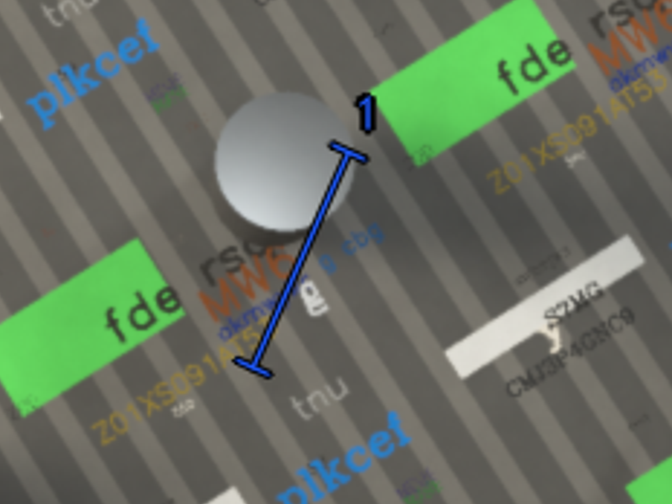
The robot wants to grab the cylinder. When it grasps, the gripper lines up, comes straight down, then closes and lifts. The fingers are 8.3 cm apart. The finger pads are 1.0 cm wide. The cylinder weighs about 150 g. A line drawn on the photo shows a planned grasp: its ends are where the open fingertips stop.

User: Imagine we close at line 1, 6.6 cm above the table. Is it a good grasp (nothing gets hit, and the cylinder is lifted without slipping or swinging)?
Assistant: No
